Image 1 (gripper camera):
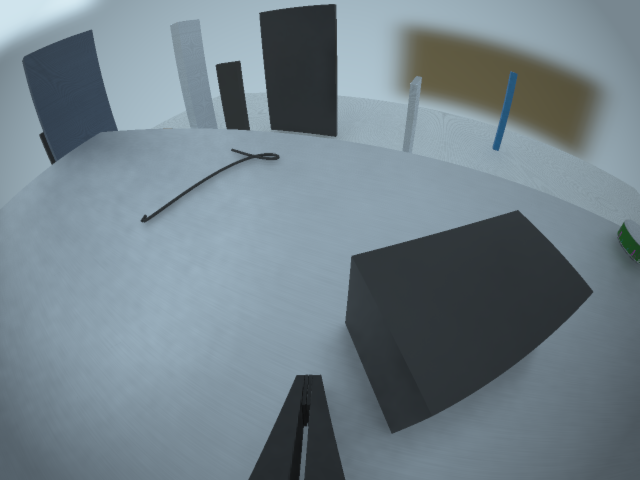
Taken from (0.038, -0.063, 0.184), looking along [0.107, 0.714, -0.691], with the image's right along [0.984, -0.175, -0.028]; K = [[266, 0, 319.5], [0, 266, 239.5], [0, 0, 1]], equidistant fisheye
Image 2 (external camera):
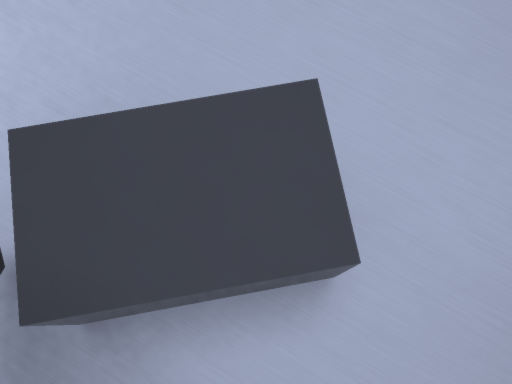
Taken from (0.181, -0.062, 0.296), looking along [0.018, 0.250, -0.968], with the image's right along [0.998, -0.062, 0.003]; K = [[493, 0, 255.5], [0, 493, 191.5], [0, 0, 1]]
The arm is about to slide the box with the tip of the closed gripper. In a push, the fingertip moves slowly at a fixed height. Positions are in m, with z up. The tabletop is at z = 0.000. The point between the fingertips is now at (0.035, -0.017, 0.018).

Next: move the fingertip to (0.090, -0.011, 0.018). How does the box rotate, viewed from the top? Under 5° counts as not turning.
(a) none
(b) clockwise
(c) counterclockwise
a

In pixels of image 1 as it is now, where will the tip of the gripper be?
(392, 358)
